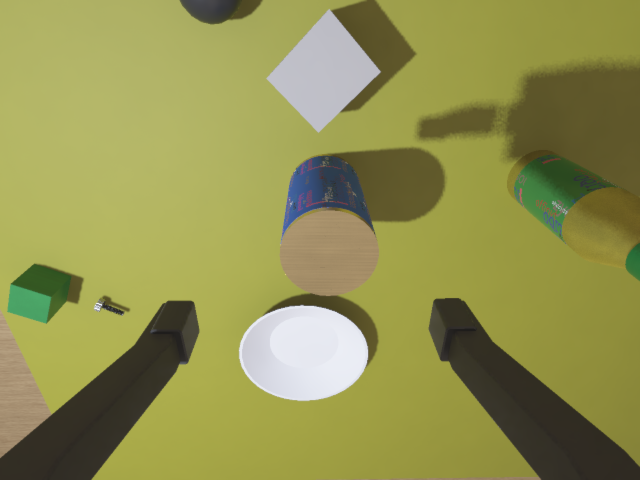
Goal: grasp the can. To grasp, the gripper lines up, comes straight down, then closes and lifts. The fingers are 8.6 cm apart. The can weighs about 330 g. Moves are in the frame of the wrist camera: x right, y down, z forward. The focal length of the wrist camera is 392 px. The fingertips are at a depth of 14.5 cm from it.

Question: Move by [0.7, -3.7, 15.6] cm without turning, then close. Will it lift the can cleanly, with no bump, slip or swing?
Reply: Yes.

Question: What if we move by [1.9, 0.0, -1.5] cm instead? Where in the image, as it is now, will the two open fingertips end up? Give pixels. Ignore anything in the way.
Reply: [242, 325] and [501, 323]

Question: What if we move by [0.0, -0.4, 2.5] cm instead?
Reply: [215, 295] and [414, 293]

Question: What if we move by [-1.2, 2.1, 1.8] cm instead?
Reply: [182, 357] and [390, 355]

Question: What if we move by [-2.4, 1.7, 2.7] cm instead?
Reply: [163, 343] and [359, 341]

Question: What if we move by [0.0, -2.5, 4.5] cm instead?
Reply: [226, 245] and [404, 244]

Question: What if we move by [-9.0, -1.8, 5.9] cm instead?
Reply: [57, 259] and [224, 258]

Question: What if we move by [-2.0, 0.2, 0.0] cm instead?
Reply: [143, 321] and [376, 319]

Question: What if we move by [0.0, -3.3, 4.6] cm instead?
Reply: [227, 230] and [404, 229]
